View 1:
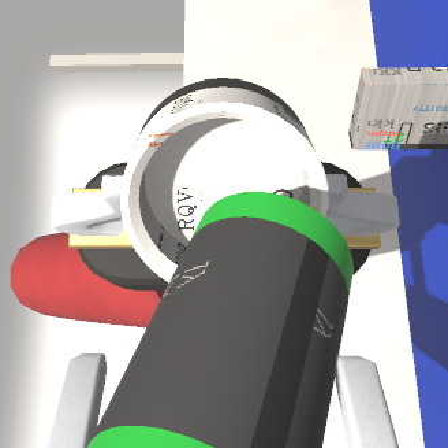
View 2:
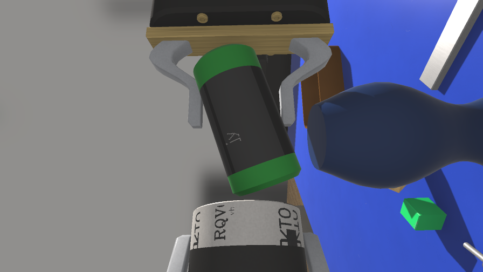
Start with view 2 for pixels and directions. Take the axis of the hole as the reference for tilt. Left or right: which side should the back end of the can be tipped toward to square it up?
Right

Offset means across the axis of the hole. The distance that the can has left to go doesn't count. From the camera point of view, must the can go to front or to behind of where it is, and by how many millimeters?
To behind, 4.3 mm

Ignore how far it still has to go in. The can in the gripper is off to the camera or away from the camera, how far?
To the camera, 4.3 mm.

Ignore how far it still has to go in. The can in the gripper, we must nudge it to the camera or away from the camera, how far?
Away from the camera, 4.3 mm.

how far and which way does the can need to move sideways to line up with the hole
9.9 mm left

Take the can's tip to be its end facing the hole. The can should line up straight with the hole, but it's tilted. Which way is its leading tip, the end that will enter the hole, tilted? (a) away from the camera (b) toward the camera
a

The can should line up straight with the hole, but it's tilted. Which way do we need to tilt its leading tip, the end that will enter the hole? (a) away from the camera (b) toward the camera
b
